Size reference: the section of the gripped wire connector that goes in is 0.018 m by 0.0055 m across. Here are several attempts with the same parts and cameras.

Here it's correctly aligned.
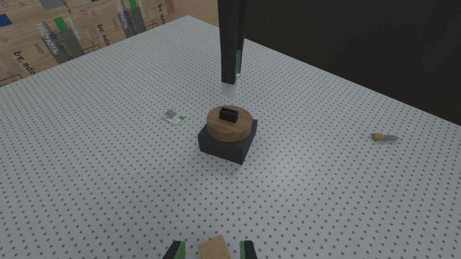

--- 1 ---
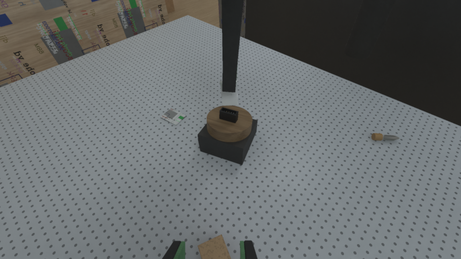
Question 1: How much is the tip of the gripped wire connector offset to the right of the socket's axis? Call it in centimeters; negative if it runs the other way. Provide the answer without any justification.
0.11
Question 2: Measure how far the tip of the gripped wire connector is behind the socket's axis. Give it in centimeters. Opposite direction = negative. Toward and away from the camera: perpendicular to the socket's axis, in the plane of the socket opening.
-0.22
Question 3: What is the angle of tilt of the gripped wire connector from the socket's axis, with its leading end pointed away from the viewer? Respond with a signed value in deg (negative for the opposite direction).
-8.7
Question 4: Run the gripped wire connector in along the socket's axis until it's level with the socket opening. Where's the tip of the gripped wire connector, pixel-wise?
(229,112)
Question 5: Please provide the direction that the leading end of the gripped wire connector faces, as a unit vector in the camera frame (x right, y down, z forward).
[0.07, 0.86, 0.50]
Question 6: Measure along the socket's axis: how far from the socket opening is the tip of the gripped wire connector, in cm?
1.07 cm

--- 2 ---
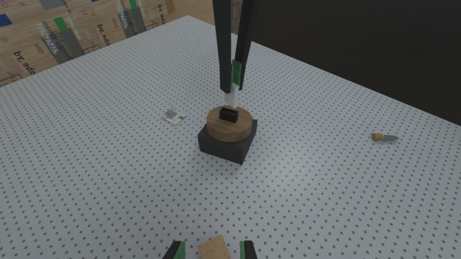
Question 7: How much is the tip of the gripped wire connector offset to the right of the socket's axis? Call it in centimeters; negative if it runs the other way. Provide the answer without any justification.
0.17
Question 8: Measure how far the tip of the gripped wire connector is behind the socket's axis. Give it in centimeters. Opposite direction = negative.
0.03
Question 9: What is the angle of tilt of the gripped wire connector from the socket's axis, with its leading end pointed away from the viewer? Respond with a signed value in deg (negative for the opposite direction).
2.5
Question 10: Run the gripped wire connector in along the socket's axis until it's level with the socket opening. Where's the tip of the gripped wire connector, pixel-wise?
(230,110)
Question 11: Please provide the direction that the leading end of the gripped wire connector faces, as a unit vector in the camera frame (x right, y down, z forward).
[-0.03, 0.75, 0.66]
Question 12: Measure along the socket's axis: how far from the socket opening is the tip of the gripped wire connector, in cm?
0.95 cm

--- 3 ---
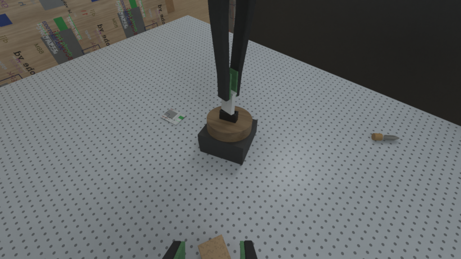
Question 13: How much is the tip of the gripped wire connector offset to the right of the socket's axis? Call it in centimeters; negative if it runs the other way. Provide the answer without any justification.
-0.16
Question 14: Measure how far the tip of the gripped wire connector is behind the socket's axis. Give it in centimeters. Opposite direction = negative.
-0.13
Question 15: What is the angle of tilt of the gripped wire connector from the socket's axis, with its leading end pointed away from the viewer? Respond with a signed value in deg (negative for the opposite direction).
-2.4
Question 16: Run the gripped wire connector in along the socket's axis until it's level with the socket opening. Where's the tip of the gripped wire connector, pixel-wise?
(227,111)
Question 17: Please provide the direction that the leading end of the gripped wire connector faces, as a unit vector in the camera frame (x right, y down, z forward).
[-0.06, 0.80, 0.60]
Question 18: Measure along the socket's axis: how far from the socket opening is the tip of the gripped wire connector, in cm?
0.04 cm
